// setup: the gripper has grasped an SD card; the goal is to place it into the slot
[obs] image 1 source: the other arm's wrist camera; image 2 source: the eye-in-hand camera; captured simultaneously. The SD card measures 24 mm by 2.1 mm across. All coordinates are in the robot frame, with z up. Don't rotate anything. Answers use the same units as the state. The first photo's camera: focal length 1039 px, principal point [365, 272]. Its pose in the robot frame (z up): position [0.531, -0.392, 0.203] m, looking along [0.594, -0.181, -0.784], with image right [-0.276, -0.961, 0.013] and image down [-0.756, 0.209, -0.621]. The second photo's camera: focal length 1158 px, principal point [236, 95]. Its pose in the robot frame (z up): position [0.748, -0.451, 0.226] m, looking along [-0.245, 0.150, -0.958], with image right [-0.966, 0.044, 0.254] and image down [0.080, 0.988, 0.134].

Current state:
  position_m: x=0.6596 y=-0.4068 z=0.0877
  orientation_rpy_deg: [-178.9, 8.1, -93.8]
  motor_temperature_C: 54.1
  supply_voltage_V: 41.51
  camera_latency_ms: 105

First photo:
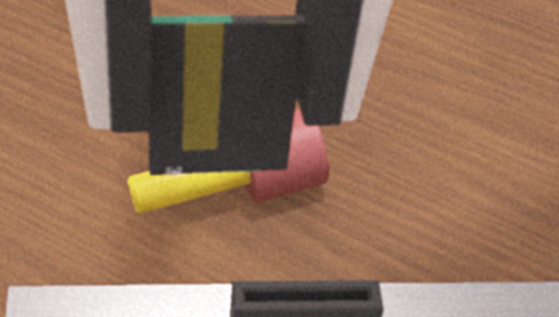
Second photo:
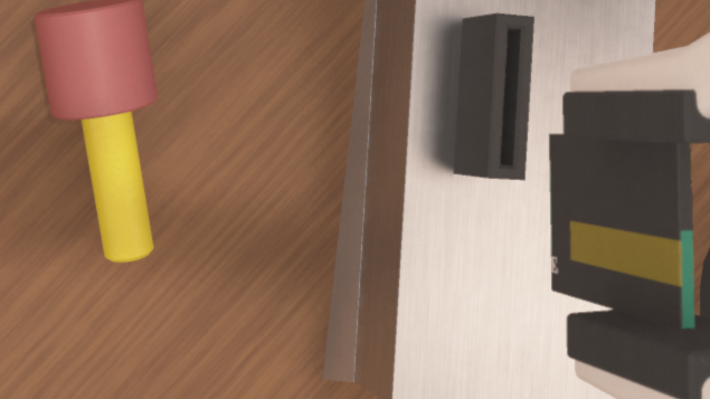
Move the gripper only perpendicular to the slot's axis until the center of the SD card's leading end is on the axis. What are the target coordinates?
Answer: x=0.6505 y=-0.4237 z=0.0851
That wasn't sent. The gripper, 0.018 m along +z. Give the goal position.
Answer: x=0.6596 y=-0.4068 z=0.1057
